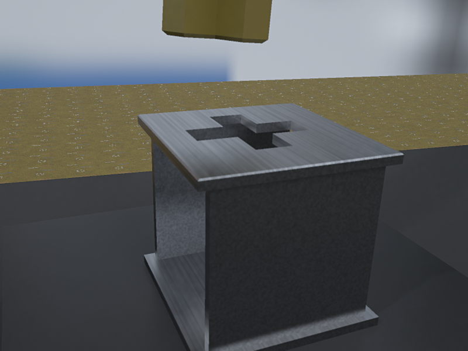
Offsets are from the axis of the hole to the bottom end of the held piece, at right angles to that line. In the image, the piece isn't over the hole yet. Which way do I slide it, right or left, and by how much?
Right, 10 mm
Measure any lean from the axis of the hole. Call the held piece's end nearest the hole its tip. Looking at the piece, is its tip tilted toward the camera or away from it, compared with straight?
toward
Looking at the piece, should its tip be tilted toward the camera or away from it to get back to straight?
away
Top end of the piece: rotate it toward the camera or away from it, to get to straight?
Toward
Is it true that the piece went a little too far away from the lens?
Yes
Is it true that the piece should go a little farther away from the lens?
No
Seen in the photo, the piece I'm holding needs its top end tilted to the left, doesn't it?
Yes
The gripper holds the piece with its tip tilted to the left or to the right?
The tip is tilted to the left.
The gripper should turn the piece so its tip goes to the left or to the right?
So the tip goes to the right.
